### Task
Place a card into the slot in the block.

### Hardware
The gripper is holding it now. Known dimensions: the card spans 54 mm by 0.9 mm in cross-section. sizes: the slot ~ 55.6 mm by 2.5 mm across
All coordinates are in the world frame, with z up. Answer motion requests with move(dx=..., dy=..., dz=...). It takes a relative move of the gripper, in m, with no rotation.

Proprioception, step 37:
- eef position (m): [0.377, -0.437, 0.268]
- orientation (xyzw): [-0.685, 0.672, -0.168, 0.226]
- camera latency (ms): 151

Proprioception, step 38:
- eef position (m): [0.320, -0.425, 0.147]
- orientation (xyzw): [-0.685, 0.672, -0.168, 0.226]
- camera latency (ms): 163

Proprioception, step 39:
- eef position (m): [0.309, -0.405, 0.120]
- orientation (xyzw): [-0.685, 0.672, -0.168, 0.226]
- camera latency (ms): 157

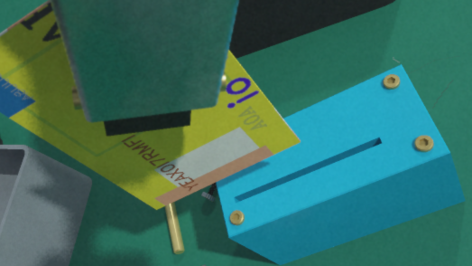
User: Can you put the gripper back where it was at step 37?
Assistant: move(dx=0.068, dy=-0.032, dz=0.148)
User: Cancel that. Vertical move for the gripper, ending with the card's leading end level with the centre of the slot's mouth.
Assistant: move(dx=0.000, dy=0.000, dz=-0.025)
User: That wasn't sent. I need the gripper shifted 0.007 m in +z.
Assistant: move(dx=0.000, dy=0.000, dz=0.007)
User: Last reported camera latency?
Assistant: 157 ms
